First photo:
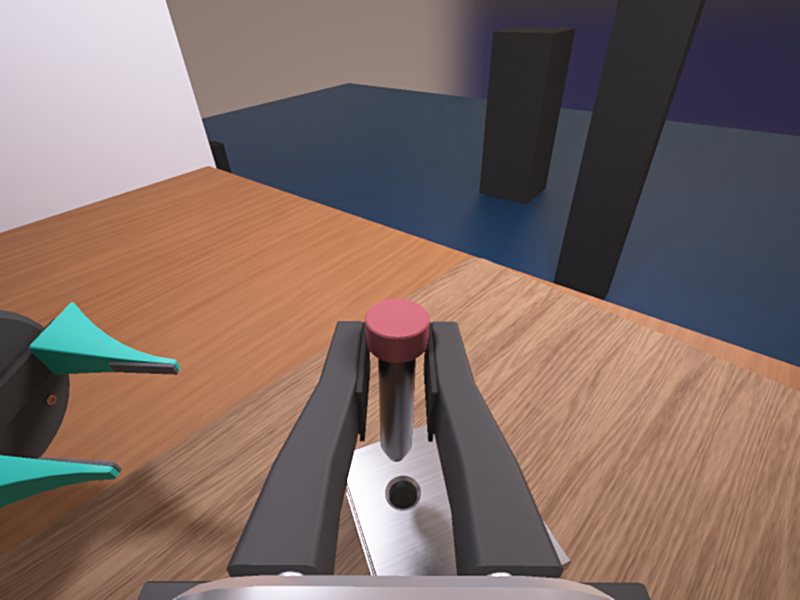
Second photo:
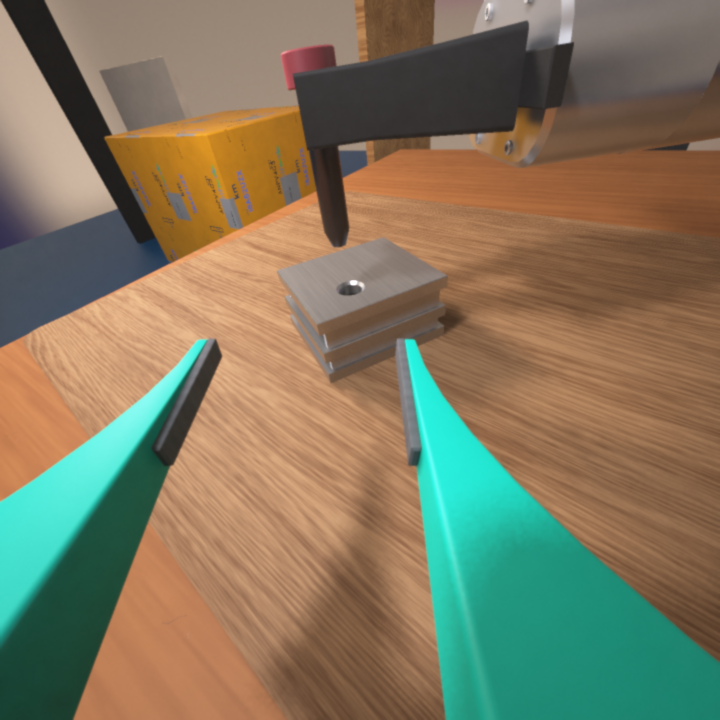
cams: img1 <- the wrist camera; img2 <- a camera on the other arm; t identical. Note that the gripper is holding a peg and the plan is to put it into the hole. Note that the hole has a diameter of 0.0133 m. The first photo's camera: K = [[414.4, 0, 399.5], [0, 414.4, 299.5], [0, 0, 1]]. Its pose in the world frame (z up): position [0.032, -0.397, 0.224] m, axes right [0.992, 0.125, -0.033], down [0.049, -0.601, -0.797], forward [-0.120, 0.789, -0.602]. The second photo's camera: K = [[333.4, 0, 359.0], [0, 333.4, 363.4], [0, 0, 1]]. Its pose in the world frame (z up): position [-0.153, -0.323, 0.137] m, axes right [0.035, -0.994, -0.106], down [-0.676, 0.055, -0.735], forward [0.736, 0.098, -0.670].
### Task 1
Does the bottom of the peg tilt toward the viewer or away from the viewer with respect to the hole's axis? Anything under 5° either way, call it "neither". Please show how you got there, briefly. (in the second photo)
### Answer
If it were straight, the peg would be seen about 68° from end-on
It's seen about 70° from end-on
Its top leans 70 - 68 = 2° away from the viewer, so its bottom points toward the viewer
Final answer: neither
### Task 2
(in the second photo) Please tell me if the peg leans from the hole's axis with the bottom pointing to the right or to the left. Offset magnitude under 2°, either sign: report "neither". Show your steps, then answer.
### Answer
Bottom at x=339, y=244
50 mm back along its center line: x=319, y=125
If it were straight, that would be at x=321, y=125
The difference has a component of 1.6 px to the left
At about 2.43 px/mm, that's 1.6 / 2.43 = 0.7 mm
Its top leans asin(0.7 / 50) = 1° that way, so its bottom points to the right
Final answer: neither
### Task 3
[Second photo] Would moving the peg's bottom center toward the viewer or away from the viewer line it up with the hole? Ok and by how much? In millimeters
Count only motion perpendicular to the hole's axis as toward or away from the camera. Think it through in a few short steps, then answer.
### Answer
The second photo: bottom at x=339, y=244, hole at x=350, y=288
The first photo: bottom at x=396, y=454, hole at x=402, y=492
Let g be the gap along the axis, d the offset away from the second photo's camera, and s the offset to the right in the second photo
s ≈ -2.5 mm
In the second photo it looks 22.0 mm out along the axis: 0.87 g + 0.49 d = 22.0
In the first photo it looks -1.8 mm across the axis (right is positive): 1.0 d - 0.04 s = -1.8
Solving: g = 26.4 mm, d = -1.9 mm
Final answer: Away, 1.9 mm
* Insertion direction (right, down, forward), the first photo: [0.03, 0.80, 0.60]
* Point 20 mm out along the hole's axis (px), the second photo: x=345, y=254
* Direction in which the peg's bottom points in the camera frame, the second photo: [0.12, 0.76, 0.64]
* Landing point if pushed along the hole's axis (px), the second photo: x=346, y=290
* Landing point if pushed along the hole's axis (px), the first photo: x=398, y=487
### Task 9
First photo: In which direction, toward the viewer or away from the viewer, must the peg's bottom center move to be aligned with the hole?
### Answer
Toward
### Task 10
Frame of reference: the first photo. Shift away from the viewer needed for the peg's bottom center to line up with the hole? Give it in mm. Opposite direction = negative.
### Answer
-2.6
